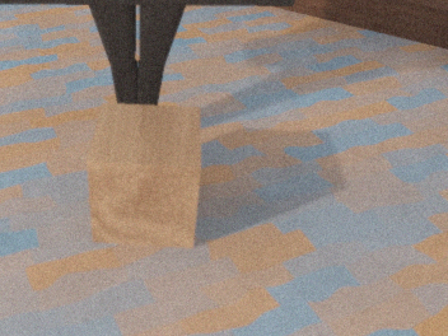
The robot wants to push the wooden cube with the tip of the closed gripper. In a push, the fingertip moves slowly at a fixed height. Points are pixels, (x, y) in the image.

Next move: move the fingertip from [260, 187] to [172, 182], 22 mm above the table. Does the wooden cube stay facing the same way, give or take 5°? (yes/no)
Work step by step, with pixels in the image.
In the image, it goes mostly left.
The center of mass is at [146, 174]. Projected to the push's height, it's at [146, 161].
The push's line passes below the center of mass.
Pushing left, below the center of mass, turns it clockwise.
Answer: no
